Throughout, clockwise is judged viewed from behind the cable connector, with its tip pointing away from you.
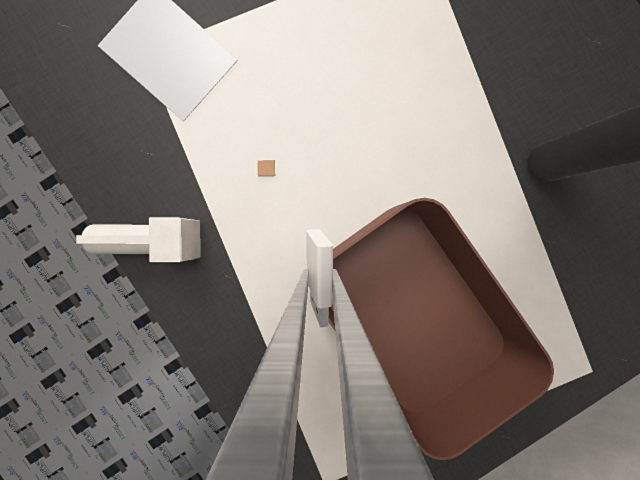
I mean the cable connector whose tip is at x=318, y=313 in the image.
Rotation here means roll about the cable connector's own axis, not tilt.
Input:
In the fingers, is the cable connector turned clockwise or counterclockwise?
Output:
Counterclockwise
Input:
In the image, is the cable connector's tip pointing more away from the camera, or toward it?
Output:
Away
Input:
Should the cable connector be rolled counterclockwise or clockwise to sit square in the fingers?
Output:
Clockwise
